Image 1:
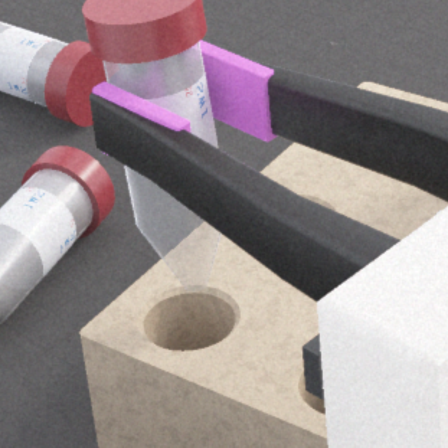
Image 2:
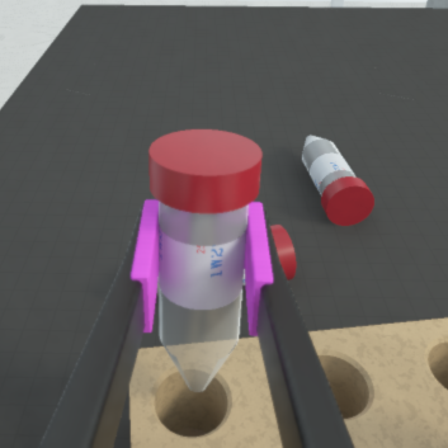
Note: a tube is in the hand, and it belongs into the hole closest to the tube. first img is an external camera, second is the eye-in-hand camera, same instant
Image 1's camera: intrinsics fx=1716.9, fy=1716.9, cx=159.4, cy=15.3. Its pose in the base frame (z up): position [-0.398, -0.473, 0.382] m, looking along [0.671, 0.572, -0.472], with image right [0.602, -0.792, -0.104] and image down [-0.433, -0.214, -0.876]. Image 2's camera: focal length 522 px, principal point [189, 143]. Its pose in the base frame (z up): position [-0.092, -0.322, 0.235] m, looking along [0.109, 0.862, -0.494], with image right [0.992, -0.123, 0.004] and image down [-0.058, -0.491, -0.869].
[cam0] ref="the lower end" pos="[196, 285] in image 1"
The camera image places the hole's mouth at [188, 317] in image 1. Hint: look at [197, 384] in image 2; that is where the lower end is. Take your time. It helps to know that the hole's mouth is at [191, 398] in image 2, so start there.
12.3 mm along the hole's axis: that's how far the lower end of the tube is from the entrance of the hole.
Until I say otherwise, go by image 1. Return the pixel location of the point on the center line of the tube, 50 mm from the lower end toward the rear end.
[168, 142]
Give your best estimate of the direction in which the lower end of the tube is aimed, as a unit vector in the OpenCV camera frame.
[0.17, 0.91, 0.39]
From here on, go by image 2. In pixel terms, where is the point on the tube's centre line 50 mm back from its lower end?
[201, 276]
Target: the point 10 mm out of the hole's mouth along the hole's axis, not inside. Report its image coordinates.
[191, 382]
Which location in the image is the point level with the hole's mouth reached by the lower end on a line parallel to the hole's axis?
[196, 404]
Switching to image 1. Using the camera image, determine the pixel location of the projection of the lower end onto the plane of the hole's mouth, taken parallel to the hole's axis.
[199, 316]
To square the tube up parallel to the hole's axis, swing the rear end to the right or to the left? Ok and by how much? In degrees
right, 4°
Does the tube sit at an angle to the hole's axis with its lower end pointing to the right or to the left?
right
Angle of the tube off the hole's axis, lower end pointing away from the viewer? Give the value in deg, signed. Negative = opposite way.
-5
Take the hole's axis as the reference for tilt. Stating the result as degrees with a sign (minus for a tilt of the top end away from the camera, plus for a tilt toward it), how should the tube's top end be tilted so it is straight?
+5°
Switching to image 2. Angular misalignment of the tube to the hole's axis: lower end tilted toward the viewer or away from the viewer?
toward
